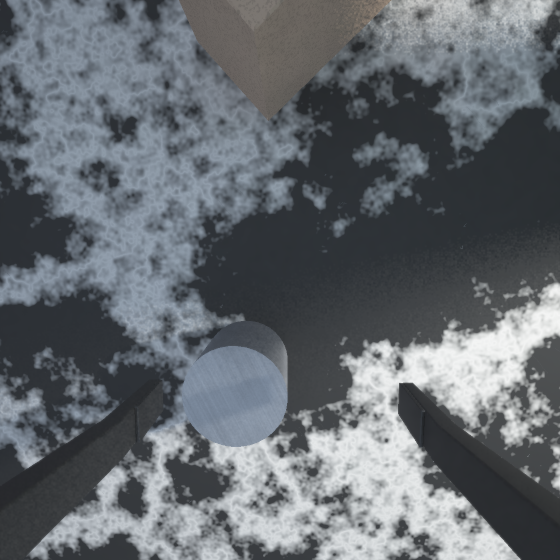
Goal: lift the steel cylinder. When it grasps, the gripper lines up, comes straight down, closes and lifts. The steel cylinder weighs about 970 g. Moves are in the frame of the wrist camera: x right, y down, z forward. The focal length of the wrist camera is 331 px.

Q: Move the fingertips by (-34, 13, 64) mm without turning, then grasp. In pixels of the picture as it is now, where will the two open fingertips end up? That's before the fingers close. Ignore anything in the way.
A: (143, 379) and (298, 381)

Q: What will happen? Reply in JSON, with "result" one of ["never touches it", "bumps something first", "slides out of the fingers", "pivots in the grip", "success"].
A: {"result": "success"}

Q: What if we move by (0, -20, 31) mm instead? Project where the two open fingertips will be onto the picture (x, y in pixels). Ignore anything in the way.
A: (186, 330) and (374, 332)

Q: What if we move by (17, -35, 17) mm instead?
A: (216, 300) and (423, 302)

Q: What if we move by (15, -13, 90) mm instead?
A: (234, 327) and (371, 328)

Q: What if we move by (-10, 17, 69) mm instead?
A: (188, 382) and (339, 384)

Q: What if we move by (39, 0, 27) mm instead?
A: (268, 374) and (462, 376)

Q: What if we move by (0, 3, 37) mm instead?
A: (189, 375) and (370, 377)

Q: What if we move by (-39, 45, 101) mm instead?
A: (158, 409) and (287, 411)

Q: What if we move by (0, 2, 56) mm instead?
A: (199, 364) and (361, 365)
